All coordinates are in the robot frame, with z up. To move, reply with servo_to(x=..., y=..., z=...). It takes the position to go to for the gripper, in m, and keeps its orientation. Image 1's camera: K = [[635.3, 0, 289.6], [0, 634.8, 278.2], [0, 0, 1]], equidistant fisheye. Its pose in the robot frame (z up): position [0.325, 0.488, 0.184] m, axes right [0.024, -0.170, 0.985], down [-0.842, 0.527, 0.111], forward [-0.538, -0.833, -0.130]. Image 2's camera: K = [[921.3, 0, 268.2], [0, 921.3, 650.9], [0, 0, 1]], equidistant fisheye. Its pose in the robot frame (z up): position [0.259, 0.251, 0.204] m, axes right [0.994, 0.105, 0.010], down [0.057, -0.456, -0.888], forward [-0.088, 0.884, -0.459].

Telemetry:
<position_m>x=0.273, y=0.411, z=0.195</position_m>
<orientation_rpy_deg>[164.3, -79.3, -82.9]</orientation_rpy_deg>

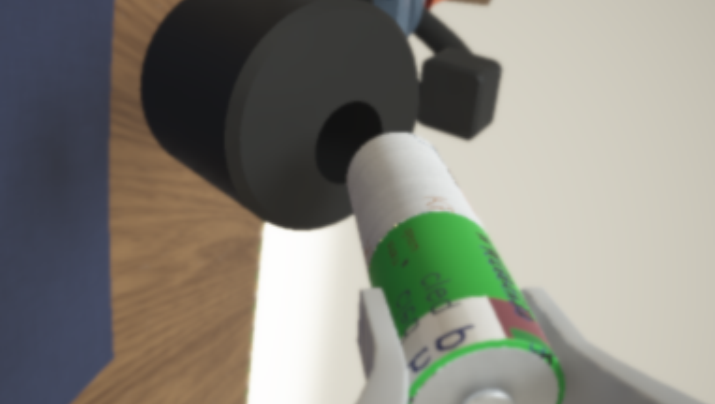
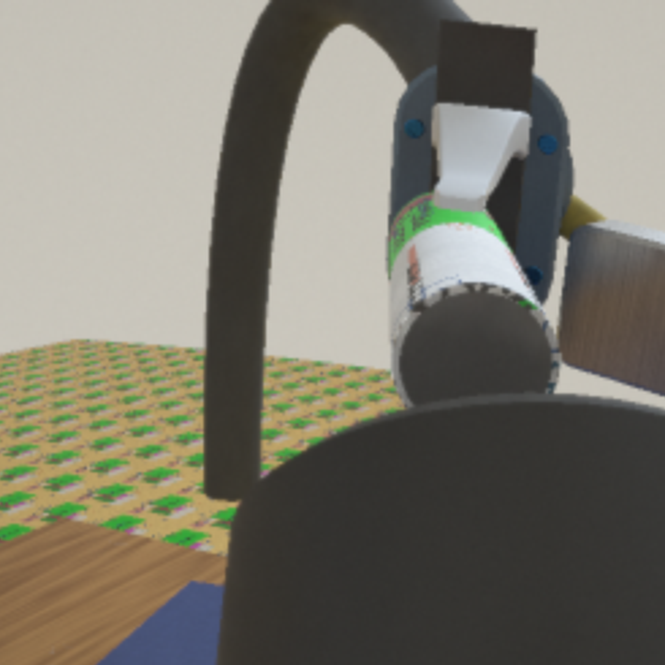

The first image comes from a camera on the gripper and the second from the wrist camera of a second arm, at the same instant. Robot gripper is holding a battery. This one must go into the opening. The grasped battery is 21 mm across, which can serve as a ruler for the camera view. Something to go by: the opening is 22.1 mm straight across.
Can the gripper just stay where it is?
servo_to(x=0.273, y=0.411, z=0.195)
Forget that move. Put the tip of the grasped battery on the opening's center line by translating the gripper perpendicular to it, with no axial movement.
servo_to(x=0.271, y=0.404, z=0.202)
